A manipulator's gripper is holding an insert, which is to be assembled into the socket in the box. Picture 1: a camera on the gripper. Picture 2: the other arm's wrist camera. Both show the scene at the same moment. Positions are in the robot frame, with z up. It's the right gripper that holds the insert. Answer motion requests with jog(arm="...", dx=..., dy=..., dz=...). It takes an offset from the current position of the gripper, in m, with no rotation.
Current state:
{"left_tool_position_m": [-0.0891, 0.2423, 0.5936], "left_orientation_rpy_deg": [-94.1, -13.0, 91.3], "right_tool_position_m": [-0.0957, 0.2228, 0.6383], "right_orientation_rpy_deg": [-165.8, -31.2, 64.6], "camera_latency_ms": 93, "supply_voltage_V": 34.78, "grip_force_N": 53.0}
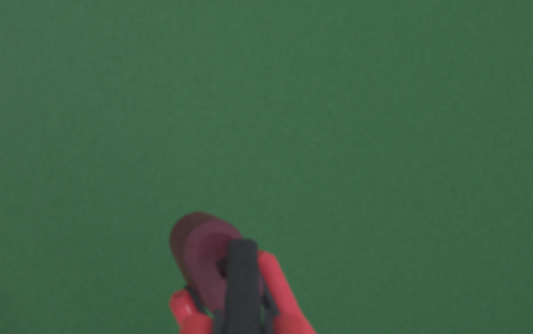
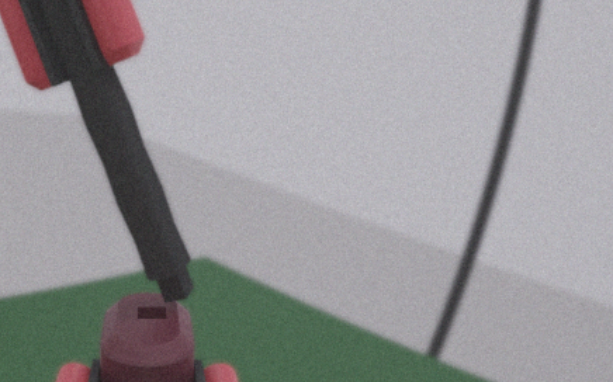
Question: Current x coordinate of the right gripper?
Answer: -0.0957
